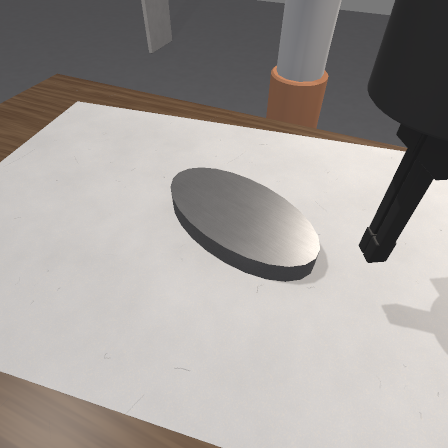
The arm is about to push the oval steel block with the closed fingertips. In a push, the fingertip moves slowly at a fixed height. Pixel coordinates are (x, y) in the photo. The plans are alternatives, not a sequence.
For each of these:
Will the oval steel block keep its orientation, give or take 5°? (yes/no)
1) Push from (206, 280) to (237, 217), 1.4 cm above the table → yes
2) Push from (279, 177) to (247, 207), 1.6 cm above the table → yes
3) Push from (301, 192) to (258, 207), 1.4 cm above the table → yes
